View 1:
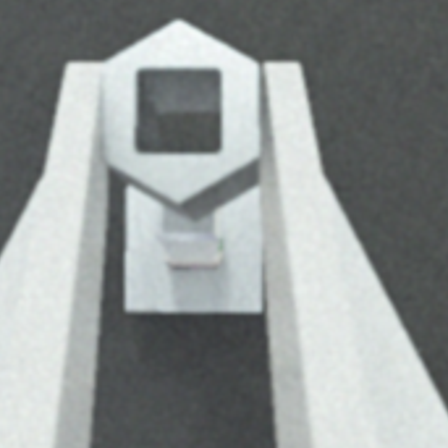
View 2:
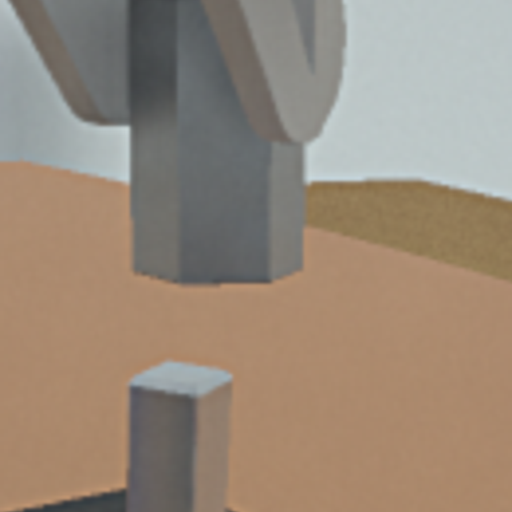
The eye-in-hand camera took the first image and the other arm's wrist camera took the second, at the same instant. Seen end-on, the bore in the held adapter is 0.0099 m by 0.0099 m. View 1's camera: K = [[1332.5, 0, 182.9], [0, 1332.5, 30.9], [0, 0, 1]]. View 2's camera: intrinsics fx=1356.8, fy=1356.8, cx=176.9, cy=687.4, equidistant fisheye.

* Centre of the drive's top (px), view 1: [188, 206]
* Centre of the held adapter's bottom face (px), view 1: [194, 147]
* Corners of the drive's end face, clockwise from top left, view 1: [161, 178], [216, 179], [216, 234], [160, 234]
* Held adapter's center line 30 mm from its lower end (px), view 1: [180, 114]
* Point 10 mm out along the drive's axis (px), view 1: [187, 200]
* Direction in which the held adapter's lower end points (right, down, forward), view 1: [0.06, 0.21, 0.98]
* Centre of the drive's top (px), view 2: [181, 372]
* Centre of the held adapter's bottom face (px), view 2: [218, 271]
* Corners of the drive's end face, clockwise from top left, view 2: [135, 375], [167, 360], [226, 370], [196, 385]
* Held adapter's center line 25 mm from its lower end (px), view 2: [217, 64]
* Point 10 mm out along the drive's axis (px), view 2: [184, 290]
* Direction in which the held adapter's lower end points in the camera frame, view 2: [0.01, 0.88, 0.47]
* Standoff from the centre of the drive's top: 11.2 mm
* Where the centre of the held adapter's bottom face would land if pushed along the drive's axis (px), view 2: [214, 360]
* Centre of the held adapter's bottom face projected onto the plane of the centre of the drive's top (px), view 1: [195, 156]

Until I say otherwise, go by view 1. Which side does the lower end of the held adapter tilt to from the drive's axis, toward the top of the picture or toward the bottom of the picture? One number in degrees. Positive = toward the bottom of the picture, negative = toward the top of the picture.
0.1

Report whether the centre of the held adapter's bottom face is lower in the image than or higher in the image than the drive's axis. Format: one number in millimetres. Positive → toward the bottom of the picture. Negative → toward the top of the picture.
-7.1

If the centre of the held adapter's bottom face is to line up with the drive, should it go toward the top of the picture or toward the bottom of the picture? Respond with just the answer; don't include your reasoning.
Down

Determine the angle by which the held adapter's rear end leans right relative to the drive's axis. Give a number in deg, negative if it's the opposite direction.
-2.6

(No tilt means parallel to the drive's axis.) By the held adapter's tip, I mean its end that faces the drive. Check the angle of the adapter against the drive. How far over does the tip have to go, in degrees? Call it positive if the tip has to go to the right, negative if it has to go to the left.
-2.6°

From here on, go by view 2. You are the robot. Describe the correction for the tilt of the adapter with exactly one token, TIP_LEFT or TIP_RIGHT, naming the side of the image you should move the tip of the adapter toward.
TIP_LEFT
